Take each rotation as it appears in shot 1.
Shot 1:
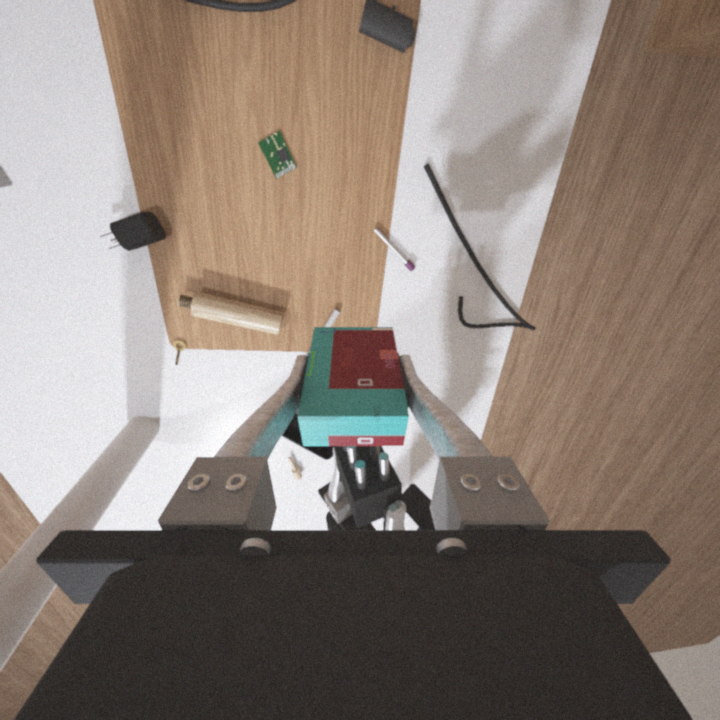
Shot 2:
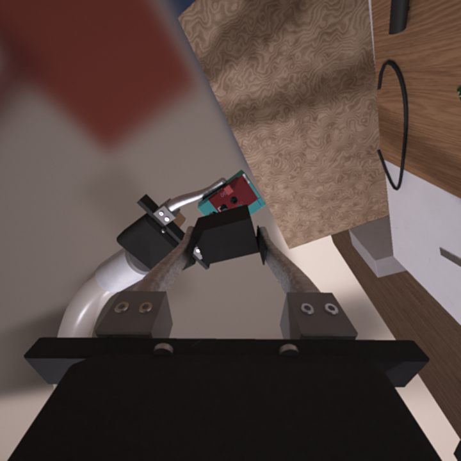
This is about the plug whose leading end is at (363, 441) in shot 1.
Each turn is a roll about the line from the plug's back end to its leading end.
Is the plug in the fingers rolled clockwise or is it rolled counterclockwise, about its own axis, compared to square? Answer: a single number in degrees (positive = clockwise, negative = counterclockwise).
17
